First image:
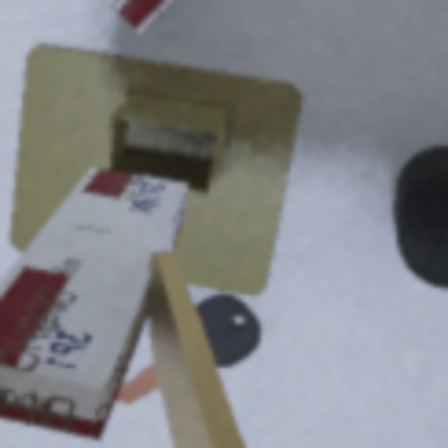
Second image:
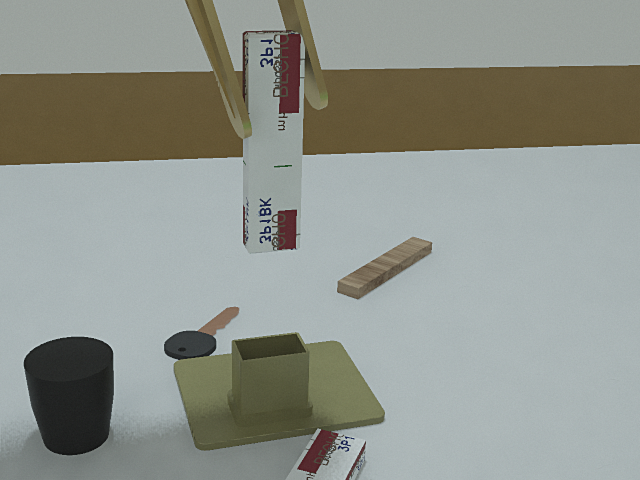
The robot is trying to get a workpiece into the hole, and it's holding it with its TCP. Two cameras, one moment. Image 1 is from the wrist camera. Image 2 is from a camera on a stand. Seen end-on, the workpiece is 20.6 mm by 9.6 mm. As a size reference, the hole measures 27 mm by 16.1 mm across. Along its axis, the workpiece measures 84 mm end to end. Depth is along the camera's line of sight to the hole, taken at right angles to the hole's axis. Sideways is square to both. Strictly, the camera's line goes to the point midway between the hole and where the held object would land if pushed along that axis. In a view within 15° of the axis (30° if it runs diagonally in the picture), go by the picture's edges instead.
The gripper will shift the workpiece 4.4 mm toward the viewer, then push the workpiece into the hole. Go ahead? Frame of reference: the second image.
No. That move goes the wrong way. Shift the workpiece 4.4 mm away from the viewer. Then slide it straight in.
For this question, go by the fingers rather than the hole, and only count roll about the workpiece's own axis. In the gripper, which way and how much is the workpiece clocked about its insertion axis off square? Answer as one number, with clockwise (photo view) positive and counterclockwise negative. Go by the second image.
7°
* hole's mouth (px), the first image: (161, 155)
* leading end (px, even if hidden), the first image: (137, 195)
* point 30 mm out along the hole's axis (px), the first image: (143, 189)
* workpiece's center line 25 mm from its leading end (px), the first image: (114, 237)
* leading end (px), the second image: (271, 247)
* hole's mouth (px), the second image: (270, 346)
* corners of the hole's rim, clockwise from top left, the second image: (234, 341), (296, 333), (306, 352), (242, 360)
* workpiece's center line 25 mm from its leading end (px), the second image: (272, 187)
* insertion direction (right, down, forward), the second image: [-0.03, 0.92, 0.40]
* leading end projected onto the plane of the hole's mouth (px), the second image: (270, 351)
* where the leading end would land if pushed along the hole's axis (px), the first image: (167, 140)
